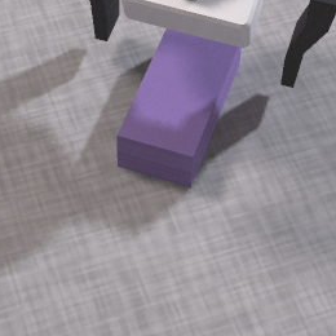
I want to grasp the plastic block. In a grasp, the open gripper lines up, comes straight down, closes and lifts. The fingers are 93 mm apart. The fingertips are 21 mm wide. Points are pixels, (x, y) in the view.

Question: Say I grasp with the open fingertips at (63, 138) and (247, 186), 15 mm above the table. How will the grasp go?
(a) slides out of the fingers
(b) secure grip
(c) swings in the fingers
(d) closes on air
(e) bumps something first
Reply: b
